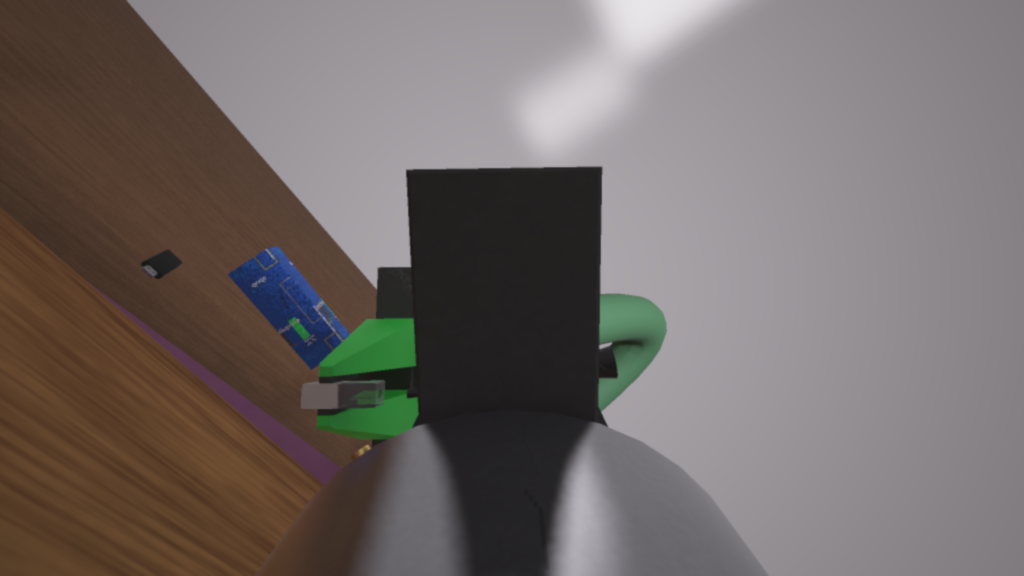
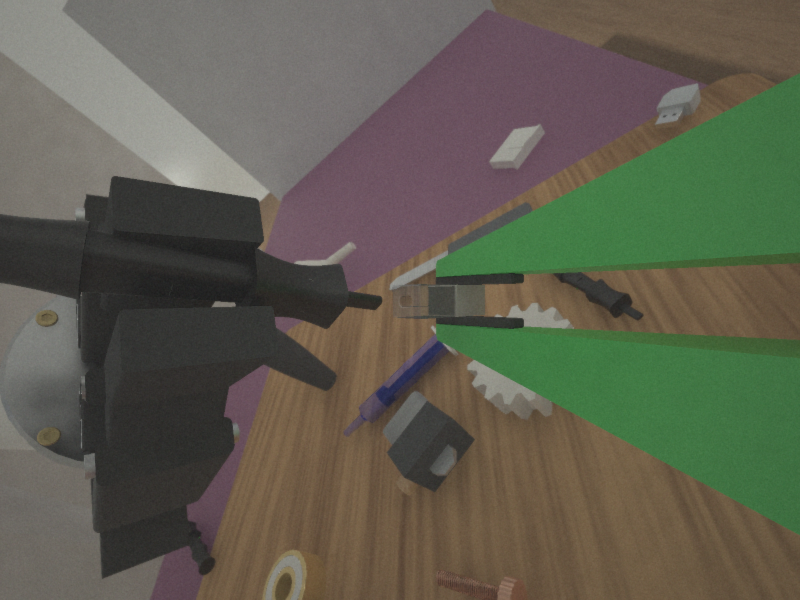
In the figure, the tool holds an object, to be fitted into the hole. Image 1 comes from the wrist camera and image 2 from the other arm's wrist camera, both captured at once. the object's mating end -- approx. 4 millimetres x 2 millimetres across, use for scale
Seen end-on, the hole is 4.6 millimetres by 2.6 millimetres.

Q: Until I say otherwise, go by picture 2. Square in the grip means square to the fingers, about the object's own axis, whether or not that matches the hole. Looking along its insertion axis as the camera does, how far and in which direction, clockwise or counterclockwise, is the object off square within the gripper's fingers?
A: It's 17.9° counterclockwise off square in the fingers.
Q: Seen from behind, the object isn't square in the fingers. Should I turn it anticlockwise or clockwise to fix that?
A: clockwise
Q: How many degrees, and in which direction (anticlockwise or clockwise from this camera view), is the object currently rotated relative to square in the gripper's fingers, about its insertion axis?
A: 17.9°, anticlockwise
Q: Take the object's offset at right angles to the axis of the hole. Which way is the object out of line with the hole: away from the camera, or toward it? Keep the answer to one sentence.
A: It is out of line toward the camera.
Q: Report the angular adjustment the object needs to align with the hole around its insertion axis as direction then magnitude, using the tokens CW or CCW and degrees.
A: CW 34.5
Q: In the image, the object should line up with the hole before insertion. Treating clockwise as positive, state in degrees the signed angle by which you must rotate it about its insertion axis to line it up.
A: +34.5°
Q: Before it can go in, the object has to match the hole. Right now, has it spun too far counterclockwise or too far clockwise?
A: counterclockwise
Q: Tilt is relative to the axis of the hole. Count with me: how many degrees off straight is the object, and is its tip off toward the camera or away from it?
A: 2.8 degrees, toward the camera.
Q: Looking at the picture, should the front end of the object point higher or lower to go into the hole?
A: higher
